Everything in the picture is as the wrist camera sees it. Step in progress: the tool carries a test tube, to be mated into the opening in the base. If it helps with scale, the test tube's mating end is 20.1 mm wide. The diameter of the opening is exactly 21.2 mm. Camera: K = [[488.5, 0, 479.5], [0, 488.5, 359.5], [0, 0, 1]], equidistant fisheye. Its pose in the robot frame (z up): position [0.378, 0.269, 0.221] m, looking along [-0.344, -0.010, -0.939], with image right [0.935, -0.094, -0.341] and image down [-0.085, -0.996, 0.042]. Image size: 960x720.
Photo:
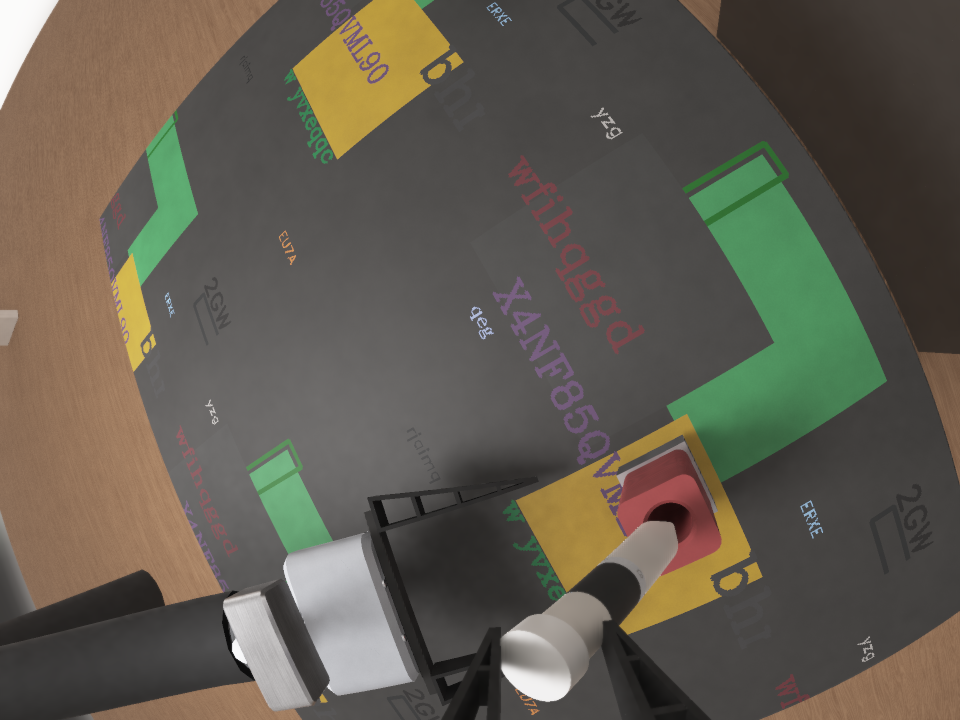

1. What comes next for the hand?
Swing the test tube's rear end 20 degrees right, pivoting on its tip. Then slide it straight in.

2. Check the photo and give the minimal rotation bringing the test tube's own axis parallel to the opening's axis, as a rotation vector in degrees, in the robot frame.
[-1, 20, 0]

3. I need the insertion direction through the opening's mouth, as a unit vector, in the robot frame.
[0.00, 0.00, -1.00]
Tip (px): [669, 527]
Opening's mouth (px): [669, 526]
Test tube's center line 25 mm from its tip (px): [649, 549]
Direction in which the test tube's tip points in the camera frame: [0.64, -0.08, 0.77]
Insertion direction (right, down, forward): [0.34, -0.04, 0.94]
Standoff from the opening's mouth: 2 mm
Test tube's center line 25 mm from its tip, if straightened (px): [670, 549]
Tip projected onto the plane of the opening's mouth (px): [669, 525]
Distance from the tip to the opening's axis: 1 mm
